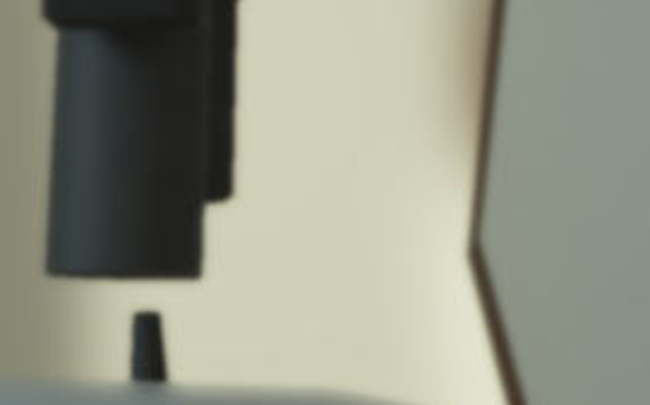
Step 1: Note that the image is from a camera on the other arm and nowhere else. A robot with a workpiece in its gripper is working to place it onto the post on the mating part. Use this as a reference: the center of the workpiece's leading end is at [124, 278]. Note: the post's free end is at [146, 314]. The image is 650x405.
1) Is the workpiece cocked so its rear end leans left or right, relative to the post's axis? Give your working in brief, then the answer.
Leading end at [124, 278]
10 mm back along its center line: [129, 141]
If it were straight, that would be at [119, 142]
The difference has a component of 10.1 px right
At about 13.81 px/mm, that's 10.1 / 13.81 = 0.7 mm
Its rear end leans asin(0.7 / 10) = 4° that way, so its leading end points left
So: Right

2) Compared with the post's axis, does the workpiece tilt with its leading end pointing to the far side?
No

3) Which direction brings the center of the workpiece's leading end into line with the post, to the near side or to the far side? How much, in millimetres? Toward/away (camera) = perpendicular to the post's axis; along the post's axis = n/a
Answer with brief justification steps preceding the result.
Leading end at [124, 278], post at [146, 314]
Gap along the axis ≈ 4.6 mm
Pushed straight on, it lands at [126, 340]
Its miss has a component of 24.5 px to the near side
Scale that way ≈ 4.42 px/mm
Offset = 24.5 / 4.42 = 5.5 mm
So: 5.5 mm to the far side

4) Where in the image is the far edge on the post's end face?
[146, 309]

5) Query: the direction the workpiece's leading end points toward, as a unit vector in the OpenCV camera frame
[-0.03, 0.98, -0.19]

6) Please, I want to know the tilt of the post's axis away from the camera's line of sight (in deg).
71
